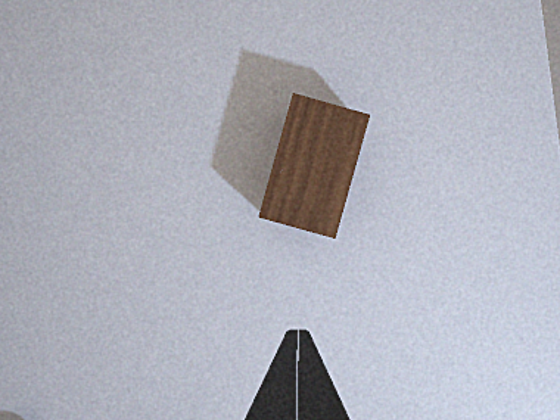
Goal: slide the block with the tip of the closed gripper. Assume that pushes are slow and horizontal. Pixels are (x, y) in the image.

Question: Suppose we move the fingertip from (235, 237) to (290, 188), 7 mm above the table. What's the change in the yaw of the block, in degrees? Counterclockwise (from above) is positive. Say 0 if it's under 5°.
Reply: 0
